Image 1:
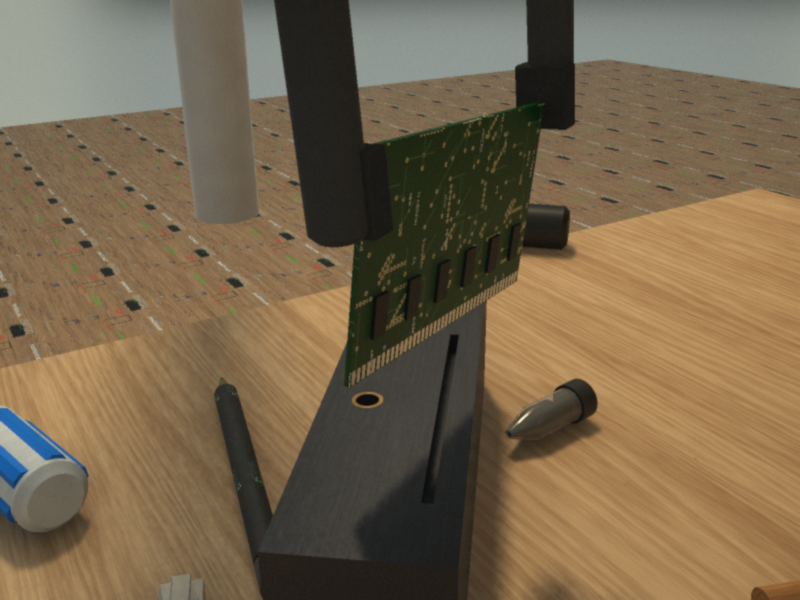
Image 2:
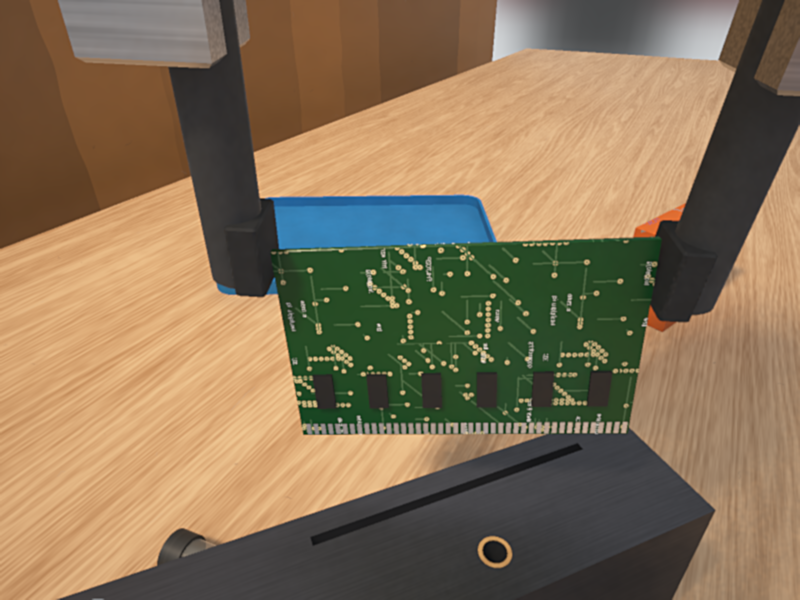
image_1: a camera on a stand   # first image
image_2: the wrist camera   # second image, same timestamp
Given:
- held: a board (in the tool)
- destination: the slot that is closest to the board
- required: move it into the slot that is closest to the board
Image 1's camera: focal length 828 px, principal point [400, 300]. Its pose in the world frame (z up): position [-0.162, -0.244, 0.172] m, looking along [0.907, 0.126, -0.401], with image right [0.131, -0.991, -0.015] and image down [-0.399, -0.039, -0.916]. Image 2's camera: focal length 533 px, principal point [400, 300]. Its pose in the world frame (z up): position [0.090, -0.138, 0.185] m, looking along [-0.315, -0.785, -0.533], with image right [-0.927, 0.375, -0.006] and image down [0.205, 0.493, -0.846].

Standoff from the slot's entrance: 24 mm
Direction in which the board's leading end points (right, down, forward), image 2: [0.06, 0.89, 0.45]
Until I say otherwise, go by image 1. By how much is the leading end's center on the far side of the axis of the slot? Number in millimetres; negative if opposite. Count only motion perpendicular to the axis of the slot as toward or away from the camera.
0
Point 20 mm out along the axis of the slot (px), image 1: [443, 339]
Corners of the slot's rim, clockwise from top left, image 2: [313, 535], [575, 443], [581, 450], [316, 544]
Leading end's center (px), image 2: [461, 432]
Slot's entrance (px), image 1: [443, 404]
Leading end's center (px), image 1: [443, 326]
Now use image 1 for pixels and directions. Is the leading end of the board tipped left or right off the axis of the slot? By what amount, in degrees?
Left, 6.0°
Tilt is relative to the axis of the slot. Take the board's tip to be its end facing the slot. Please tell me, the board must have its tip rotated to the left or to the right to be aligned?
To the right.
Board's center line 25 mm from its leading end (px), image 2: [460, 355]
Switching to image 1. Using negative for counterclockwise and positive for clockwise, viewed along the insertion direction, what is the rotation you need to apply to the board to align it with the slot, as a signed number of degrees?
-25.3°
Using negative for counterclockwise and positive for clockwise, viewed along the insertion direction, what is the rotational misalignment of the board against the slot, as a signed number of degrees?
+25.3°
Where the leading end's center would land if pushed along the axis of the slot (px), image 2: [456, 490]
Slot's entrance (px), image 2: [457, 489]
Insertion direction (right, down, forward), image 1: [0.01, 0.92, 0.40]
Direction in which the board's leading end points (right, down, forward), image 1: [-0.09, 0.91, 0.40]
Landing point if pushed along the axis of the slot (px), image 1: [443, 403]
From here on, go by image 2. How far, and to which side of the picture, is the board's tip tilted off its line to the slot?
3.8° to the right
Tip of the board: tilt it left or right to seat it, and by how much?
Left by 3.8°
